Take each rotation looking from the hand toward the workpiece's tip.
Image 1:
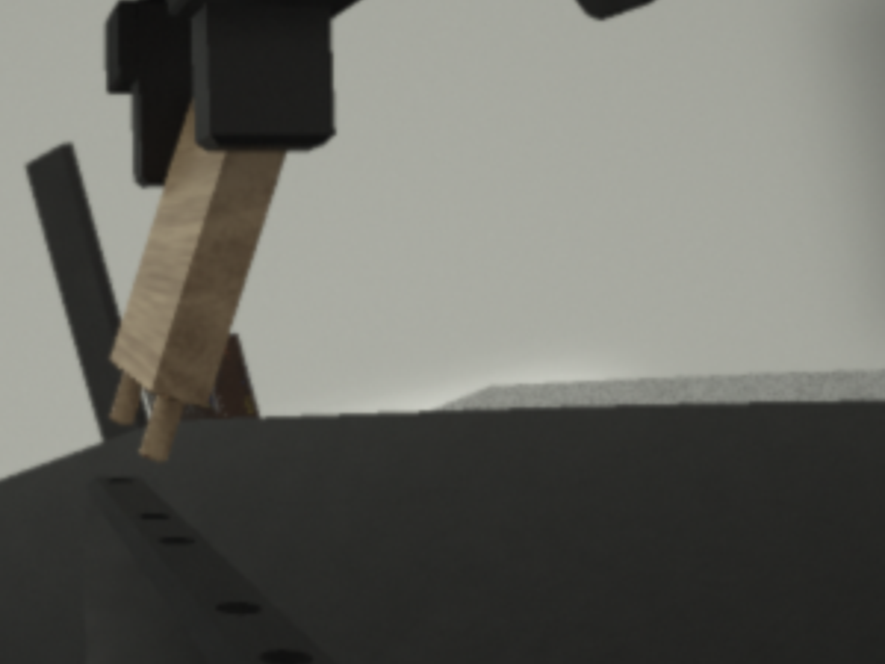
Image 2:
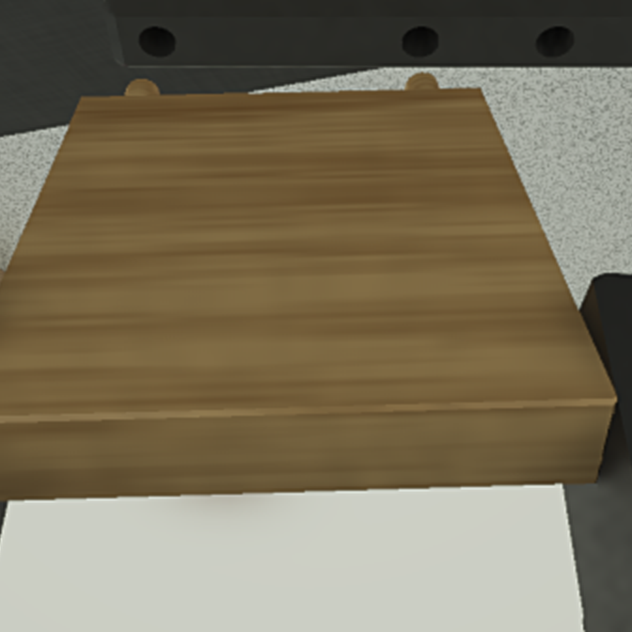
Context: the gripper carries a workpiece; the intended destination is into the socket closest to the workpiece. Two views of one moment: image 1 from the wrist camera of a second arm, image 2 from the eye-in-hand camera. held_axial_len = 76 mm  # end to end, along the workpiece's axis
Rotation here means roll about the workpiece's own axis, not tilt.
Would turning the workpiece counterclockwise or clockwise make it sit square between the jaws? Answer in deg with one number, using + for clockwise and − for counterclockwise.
0
